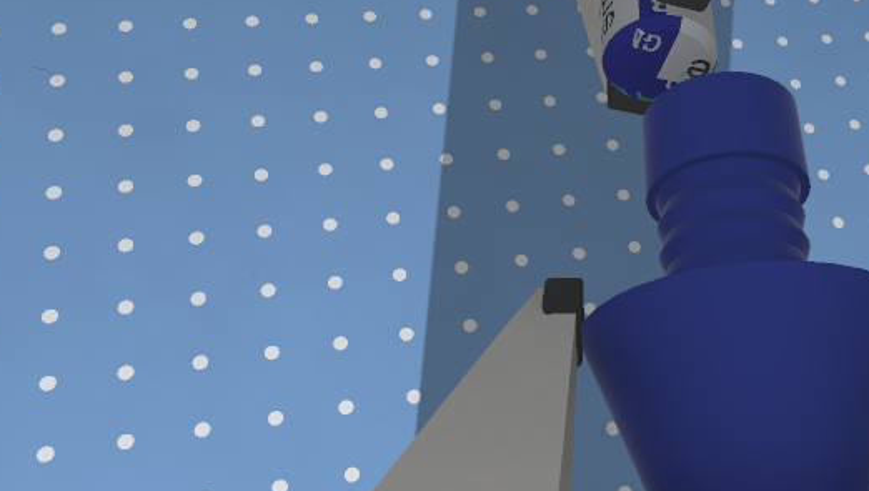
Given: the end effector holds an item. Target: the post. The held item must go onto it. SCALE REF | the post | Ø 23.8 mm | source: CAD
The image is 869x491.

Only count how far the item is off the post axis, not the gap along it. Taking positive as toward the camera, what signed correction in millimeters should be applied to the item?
+8 mm
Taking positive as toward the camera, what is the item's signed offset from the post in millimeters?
-8 mm
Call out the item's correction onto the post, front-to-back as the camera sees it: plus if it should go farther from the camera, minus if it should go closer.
-8 mm
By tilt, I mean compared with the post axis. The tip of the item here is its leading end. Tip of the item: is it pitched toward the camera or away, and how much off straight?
Toward, 5°
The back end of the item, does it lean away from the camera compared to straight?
Yes
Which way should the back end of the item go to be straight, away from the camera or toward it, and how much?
Toward the camera, 5 degrees.
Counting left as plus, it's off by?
-10 mm
